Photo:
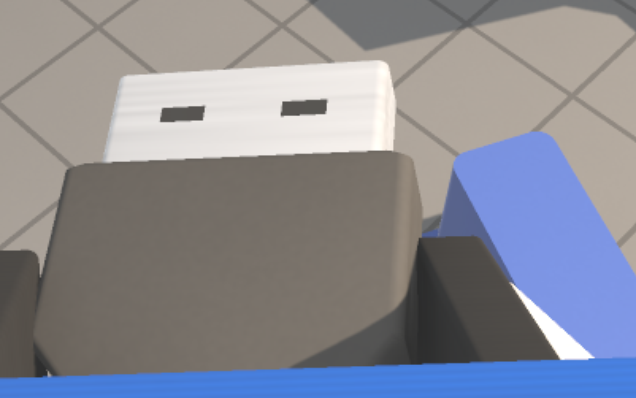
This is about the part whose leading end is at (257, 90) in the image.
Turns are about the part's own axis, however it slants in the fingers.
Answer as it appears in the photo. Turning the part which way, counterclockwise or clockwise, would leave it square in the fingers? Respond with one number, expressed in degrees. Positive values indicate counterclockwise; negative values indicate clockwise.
-12.6
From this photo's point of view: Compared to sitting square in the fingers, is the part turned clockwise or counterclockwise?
counterclockwise
